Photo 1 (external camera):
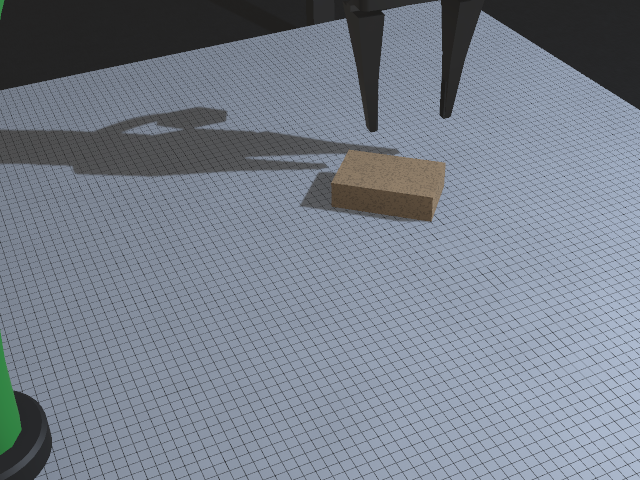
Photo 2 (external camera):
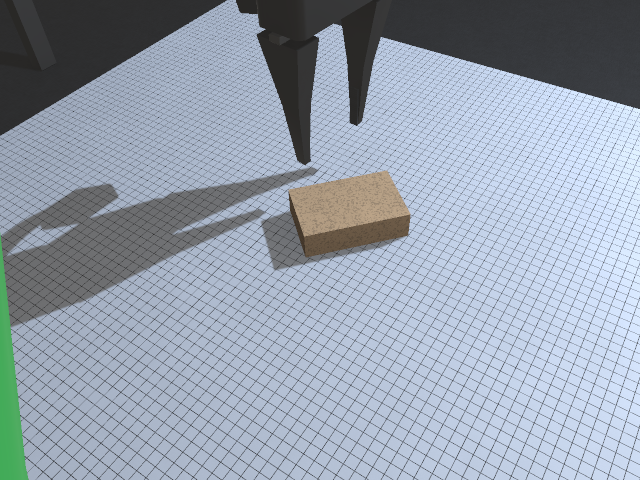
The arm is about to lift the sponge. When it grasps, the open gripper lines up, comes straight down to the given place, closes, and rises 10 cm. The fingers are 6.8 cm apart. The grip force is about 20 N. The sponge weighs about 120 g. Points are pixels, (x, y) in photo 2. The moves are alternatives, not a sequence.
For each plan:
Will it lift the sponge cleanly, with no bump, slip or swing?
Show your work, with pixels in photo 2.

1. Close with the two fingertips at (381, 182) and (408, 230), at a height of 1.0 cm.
Way in: clear.
The fingers overlap it by 1.7 cm from their tips.
Width at the pads: 6.0 cm
Once gripped, the pads press on it head-on.
Weight: about 120 g
Center of mass: (347, 212), 4.5 cm horizontally from the middle of where it's gripped
The pads can hold that.
Answer: Yes

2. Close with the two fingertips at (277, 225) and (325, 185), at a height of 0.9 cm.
Way in: clear.
The fingers overlap it by 1.8 cm from their tips.
They meet a corner or a slope.
That's too steep for friction to hold.
Answer: No

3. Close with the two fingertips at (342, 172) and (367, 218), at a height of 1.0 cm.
Way in: a finger hits the sponge at (373, 205).
Answer: No

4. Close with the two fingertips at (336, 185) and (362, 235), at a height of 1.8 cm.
Way in: clear.
The fingers overlap it by 0.8 cm from their tips.
Width at the pads: 6.0 cm
Once gripped, the pads press on it head-on.
Weight: about 120 g
Center of mass: (347, 212), 0.1 cm horizontally from the middle of where it's gripped
The pads can hold that.
Answer: Yes

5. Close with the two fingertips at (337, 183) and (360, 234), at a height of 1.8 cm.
Way in: clear.
The fingers overlap it by 0.8 cm from their tips.
Width at the pads: 6.0 cm
Once gripped, the pads press on it head-on.
Weight: about 120 g
Center of mass: (347, 212), 0.1 cm horizontally from the middle of where it's gripped
The pads can hold that.
Answer: Yes

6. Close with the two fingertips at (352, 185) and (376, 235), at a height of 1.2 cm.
Way in: clear.
The fingers overlap it by 1.4 cm from their tips.
Width at the pads: 6.0 cm
Once gripped, the pads press on it head-on.
Weight: about 120 g
Center of mass: (347, 212), 1.6 cm horizontally from the middle of where it's gripped
The pads can hold that.
Answer: Yes
